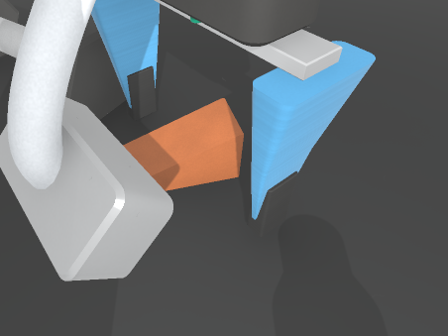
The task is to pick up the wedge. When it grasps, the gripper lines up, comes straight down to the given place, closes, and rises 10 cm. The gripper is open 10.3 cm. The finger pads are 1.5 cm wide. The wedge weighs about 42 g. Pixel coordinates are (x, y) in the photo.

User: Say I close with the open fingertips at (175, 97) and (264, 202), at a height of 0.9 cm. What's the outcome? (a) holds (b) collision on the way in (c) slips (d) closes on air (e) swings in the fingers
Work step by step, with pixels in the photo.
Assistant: Way in: clear.
The fingers overlap it by 2.3 cm from their tips.
Width at the pads: 3.4 cm
Once gripped, the pads press on it about 5° from head-on.
Weight: about 42 g
Center of mass: (183, 152), 2.3 cm horizontally from the middle of where it's gripped
The pads can hold that.
Answer: a
